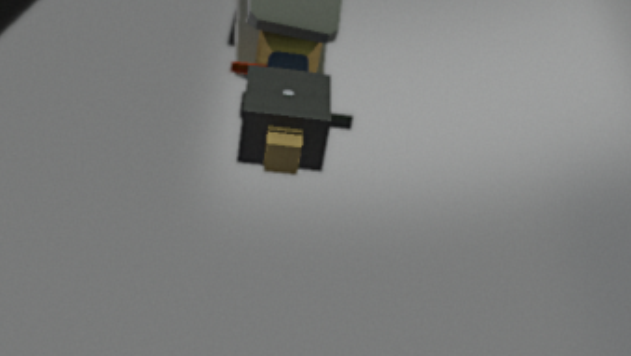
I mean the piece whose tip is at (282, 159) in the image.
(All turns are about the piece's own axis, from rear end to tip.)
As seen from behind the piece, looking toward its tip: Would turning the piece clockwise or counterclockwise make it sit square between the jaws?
counterclockwise
